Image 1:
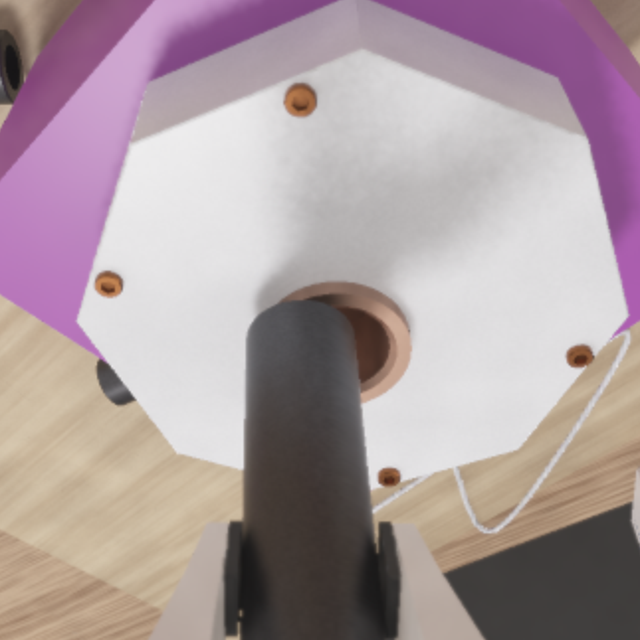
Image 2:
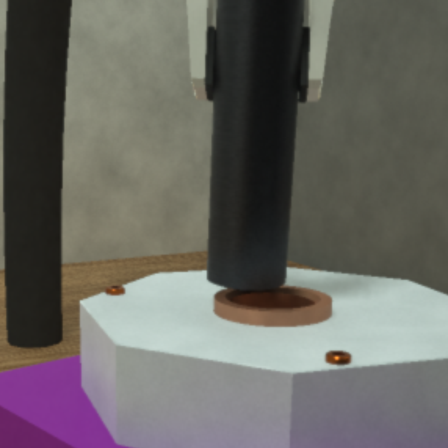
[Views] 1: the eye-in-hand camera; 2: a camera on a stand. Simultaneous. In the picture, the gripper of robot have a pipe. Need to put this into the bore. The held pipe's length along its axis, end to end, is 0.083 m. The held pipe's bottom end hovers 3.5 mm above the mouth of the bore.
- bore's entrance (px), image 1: [335, 353]
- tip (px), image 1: [300, 341]
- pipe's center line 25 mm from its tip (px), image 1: [304, 431]
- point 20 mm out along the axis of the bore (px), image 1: [338, 419]
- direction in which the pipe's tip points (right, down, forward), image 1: [-0.03, -0.71, 0.70]
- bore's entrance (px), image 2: [272, 297]
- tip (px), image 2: [246, 279]
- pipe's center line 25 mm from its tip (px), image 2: [250, 191]
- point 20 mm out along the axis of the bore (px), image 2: [275, 225]
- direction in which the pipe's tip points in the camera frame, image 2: [-0.03, 0.95, 0.31]
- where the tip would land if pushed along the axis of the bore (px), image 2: [245, 291]
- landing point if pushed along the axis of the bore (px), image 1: [300, 330]
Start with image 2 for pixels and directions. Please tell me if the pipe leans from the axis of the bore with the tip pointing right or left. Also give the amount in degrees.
1° left
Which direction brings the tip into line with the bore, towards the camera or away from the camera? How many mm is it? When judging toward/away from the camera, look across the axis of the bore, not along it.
6.7 mm towards
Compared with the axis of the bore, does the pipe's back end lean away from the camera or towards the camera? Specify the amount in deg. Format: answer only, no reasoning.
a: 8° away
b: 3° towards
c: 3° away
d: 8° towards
b
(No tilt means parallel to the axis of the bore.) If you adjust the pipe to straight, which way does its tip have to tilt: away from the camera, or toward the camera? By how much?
Toward the camera, 3 degrees
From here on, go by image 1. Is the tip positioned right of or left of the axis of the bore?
left
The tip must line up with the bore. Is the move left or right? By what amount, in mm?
7.4 mm right
